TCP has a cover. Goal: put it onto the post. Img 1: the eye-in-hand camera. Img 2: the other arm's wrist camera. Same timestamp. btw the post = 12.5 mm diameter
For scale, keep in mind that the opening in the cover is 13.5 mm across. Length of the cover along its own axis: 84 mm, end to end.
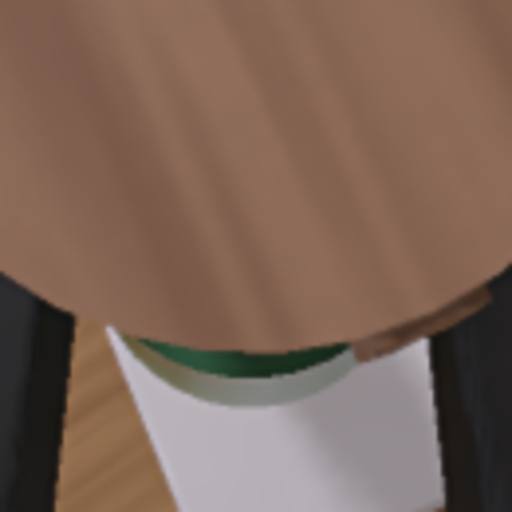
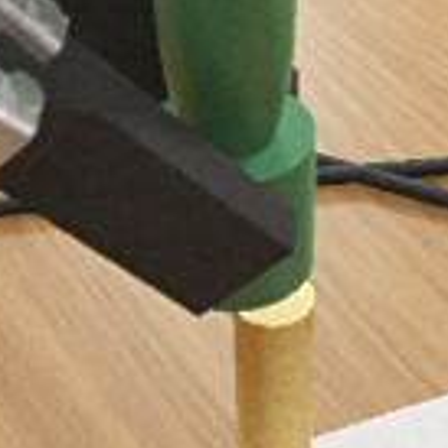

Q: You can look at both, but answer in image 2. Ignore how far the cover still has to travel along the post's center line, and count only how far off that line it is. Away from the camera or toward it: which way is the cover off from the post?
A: toward
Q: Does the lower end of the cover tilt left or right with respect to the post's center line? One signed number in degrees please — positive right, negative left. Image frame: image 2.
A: 0
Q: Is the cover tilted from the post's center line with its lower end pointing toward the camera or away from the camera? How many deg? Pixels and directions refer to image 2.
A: Away, 3 deg
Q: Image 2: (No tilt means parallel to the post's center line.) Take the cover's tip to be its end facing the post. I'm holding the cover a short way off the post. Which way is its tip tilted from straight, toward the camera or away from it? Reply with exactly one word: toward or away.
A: away
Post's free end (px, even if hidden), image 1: (238, 183)
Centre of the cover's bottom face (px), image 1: (250, 238)
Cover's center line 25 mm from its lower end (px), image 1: (250, 180)
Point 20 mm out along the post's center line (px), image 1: (221, 135)
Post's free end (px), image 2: (273, 297)
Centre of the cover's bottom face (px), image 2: (236, 258)
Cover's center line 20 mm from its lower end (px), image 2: (231, 152)
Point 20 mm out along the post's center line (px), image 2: (272, 193)
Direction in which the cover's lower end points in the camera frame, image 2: [-0.01, 0.76, 0.65]
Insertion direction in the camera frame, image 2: [-0.01, 0.79, 0.61]
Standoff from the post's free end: 9.0 mm
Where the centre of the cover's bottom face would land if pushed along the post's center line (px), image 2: (237, 303)
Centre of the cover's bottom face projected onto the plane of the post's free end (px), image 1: (256, 255)
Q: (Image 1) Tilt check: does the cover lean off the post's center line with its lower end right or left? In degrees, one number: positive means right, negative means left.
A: -3
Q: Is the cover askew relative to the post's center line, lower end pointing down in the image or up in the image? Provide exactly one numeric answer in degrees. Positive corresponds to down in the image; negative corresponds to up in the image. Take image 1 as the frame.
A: 0
